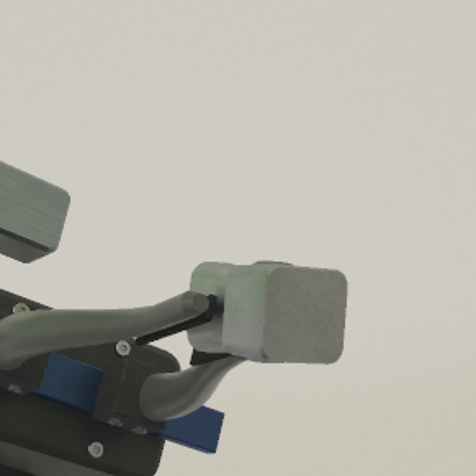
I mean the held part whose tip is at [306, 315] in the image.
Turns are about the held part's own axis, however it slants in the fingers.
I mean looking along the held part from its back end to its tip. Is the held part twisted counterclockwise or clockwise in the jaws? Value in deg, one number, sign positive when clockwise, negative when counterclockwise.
17
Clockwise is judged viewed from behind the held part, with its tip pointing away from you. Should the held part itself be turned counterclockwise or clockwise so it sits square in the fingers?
Counterclockwise
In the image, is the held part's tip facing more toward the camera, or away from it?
Toward
